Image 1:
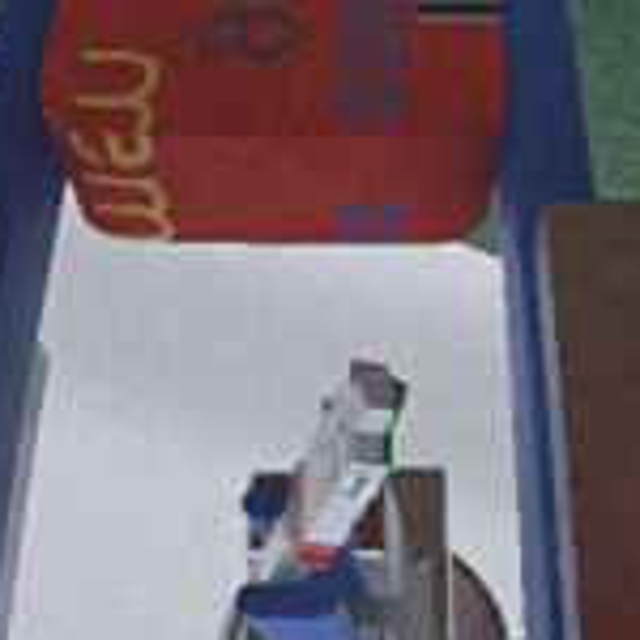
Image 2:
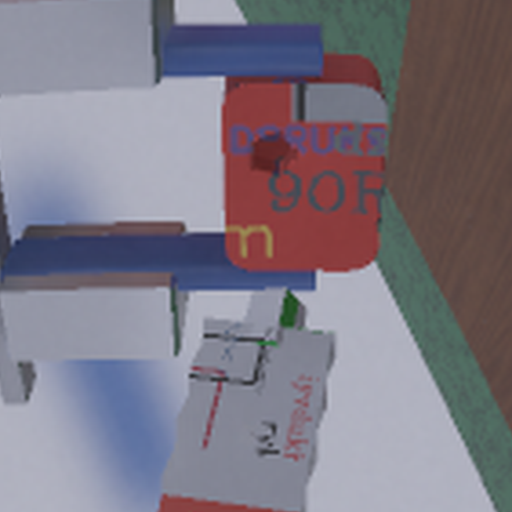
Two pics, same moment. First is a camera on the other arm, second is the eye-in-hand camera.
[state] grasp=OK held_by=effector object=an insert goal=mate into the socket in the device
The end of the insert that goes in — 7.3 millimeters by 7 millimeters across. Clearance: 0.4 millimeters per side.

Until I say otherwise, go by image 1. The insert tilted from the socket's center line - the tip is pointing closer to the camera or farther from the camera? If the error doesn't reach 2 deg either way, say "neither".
Farther
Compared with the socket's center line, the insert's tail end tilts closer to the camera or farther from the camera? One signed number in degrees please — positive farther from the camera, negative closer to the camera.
-9
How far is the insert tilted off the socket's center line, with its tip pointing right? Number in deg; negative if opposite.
+17
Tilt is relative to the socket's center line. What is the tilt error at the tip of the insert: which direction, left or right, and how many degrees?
Right, 17°
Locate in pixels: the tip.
[383, 390]
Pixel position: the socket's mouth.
[342, 166]
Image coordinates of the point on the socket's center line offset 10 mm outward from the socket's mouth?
[345, 224]
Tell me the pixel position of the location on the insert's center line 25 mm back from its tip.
[332, 480]
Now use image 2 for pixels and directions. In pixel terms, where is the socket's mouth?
[272, 155]
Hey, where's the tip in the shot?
[277, 304]
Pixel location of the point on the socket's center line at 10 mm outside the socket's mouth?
[271, 180]
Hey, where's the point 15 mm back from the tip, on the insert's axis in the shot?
[256, 400]
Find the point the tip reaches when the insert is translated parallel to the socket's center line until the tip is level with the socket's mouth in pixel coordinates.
[278, 135]
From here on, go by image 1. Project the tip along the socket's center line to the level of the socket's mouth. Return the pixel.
[382, 156]
